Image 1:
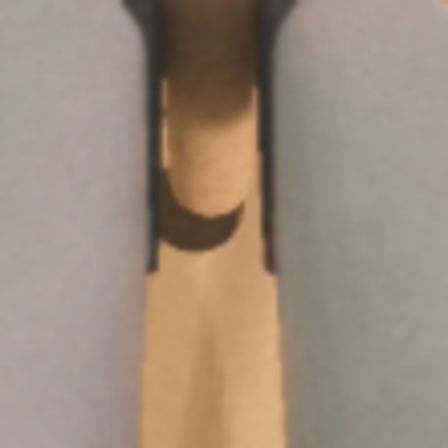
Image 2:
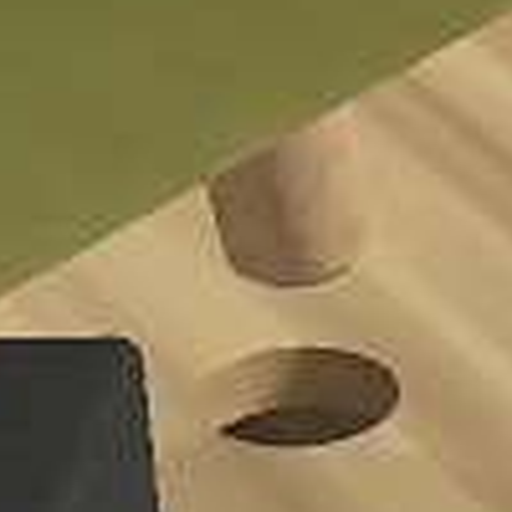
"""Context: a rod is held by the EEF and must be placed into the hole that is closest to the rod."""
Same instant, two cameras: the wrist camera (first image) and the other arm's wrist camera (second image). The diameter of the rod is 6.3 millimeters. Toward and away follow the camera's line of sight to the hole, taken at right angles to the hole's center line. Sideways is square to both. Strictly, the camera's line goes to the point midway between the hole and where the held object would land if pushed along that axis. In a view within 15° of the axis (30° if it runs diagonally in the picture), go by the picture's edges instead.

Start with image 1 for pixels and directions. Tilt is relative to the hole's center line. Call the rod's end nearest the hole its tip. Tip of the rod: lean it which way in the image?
Left

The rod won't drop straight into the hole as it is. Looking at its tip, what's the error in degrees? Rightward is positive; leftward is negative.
+9.7°
